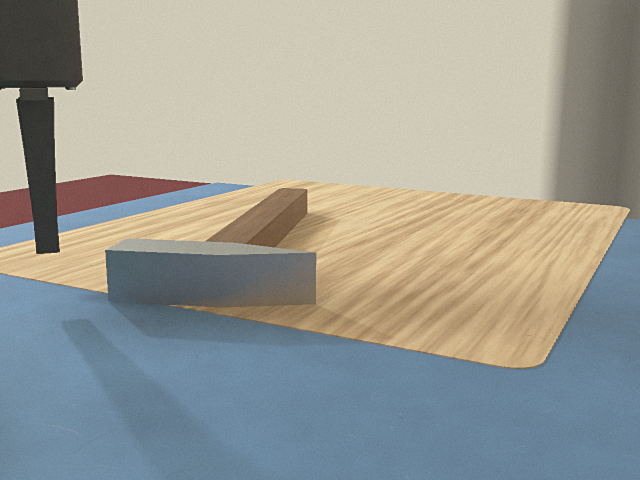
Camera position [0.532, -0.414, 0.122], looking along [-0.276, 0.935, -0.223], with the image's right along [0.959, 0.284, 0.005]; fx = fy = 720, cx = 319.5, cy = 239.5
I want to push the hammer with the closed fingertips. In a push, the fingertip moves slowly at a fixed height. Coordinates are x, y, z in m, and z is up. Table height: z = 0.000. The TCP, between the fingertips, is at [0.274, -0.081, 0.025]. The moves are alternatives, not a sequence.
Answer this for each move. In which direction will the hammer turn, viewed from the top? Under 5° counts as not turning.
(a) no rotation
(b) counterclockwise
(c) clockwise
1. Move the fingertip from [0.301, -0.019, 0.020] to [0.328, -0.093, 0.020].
b
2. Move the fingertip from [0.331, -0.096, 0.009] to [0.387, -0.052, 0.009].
b
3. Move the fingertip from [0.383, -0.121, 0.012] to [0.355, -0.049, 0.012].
a
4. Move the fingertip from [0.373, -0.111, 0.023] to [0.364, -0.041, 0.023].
b
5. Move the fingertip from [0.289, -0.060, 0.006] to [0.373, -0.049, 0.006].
b
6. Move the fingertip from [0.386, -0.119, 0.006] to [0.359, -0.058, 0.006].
a
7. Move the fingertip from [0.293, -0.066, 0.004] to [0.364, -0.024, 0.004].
c
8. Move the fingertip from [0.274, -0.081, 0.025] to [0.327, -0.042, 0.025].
c
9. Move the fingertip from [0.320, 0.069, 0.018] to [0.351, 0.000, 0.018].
c
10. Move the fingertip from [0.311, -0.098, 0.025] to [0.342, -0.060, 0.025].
c
